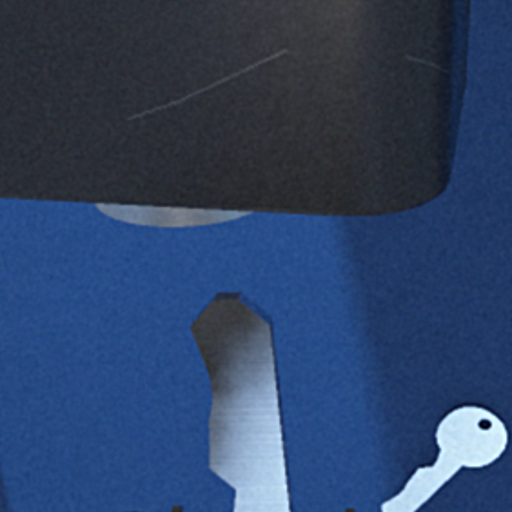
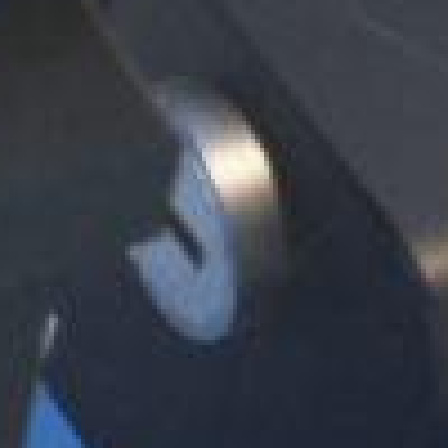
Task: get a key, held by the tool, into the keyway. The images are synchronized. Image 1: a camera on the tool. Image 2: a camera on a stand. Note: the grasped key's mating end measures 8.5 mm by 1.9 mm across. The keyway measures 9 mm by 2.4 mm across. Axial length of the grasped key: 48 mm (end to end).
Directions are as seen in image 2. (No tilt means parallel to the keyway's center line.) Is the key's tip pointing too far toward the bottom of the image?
No
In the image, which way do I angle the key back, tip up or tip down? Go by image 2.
Tip down
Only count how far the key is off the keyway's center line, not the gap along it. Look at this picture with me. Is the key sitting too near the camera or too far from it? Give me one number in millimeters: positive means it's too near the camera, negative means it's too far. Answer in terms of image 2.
+2 mm
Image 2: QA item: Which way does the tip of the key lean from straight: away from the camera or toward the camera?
The tip leans 3° away from the camera.
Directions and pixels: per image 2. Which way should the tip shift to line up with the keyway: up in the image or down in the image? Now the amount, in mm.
Up, 3 mm
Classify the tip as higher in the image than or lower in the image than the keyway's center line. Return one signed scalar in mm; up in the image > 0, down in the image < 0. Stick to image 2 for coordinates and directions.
-3
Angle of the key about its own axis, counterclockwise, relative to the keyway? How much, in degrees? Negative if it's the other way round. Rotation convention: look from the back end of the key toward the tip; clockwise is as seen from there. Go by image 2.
-3
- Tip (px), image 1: (227, 295)
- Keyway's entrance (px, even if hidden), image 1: (183, 194)
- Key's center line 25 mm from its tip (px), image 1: (252, 498)
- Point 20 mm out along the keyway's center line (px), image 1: (194, 372)
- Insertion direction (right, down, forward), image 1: [0.01, -0.90, -0.43]
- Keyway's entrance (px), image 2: (170, 217)
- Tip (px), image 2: (44, 314)
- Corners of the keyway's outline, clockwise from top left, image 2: (139, 159), (205, 250), (201, 275), (136, 185)
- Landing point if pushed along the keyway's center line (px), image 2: (196, 263)
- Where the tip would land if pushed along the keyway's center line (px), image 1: (222, 193)
